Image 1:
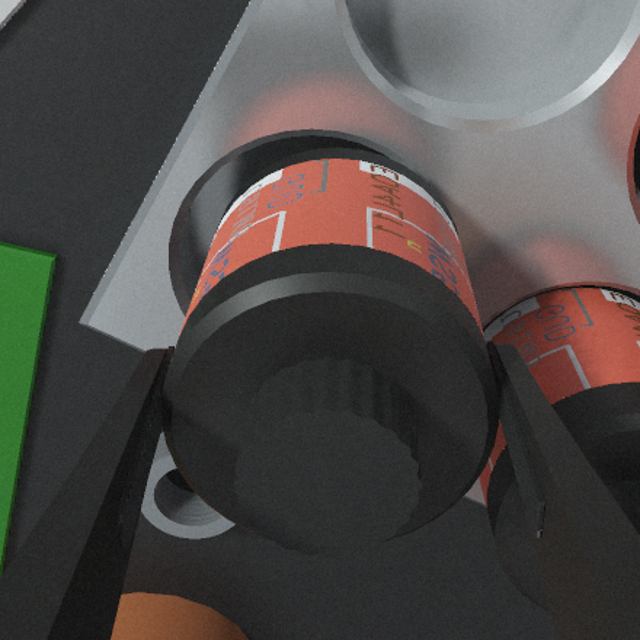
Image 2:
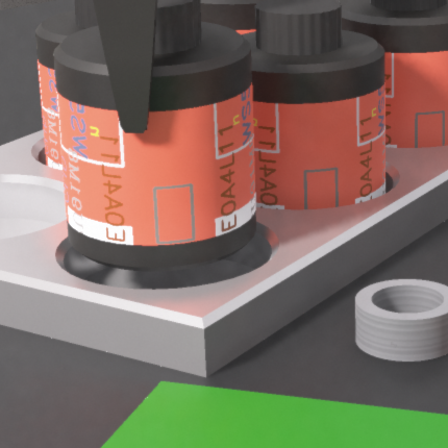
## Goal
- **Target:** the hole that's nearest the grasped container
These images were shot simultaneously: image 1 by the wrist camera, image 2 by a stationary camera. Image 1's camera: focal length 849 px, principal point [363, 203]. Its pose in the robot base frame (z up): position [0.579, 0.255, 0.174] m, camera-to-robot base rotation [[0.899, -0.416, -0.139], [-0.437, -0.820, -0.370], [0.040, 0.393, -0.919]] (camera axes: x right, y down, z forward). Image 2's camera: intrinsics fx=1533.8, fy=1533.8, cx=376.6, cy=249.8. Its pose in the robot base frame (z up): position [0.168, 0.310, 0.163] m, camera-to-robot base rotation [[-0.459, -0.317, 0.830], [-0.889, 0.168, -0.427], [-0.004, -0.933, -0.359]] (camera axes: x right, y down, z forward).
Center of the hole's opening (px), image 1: [313, 265]
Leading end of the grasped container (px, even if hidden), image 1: [337, 259]
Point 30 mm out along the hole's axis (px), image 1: [310, 343]
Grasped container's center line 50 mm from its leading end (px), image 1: [331, 409]
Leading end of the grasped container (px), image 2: [163, 237]
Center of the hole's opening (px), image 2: [168, 246]
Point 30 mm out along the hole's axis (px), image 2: [162, 140]
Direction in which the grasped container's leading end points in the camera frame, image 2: [0.00, 0.92, 0.39]
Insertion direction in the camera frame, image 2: [0.00, 0.93, 0.36]
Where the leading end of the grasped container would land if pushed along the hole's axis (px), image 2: [163, 240]
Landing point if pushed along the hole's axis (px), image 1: [337, 257]
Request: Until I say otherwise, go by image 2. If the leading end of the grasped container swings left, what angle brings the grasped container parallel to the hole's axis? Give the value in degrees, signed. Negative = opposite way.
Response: 0
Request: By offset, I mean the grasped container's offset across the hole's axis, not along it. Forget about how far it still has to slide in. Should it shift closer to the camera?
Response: Yes
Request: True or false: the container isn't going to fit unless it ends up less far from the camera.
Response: True
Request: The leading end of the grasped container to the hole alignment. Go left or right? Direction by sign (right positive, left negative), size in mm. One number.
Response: 1
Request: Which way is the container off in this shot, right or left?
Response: It's off to the left.
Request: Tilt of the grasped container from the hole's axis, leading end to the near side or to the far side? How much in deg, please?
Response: Far side, 2 degrees
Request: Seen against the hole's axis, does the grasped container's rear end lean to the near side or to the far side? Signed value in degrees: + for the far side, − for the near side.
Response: -2
